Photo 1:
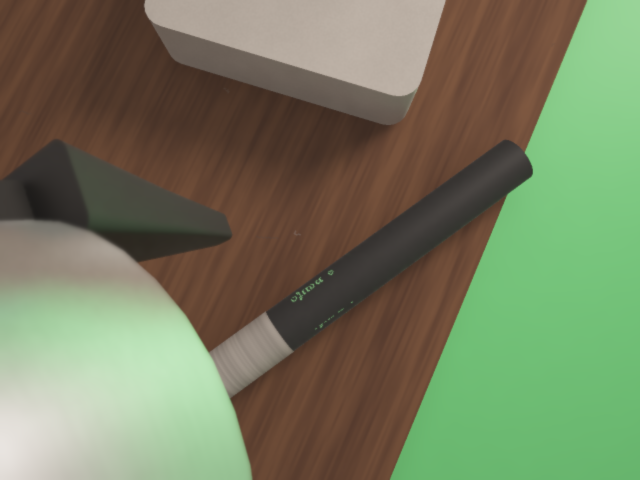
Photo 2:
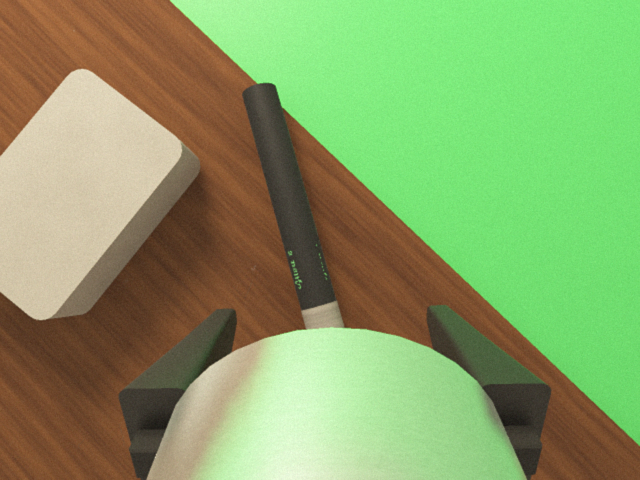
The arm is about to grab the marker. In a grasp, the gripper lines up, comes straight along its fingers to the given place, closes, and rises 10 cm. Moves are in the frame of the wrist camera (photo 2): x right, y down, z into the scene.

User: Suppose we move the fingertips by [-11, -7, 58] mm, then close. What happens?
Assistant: It's held firmly, and lifts cleanly.

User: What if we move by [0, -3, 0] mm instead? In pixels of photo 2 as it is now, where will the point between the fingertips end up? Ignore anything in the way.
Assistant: [331, 305]

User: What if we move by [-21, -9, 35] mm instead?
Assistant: [276, 278]

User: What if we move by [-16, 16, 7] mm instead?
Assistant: [280, 359]

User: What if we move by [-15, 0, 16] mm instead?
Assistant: [288, 307]

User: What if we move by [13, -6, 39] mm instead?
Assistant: [360, 284]

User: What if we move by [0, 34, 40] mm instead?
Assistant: [328, 383]

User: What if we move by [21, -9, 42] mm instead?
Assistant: [381, 276]

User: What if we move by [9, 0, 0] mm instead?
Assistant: [360, 314]
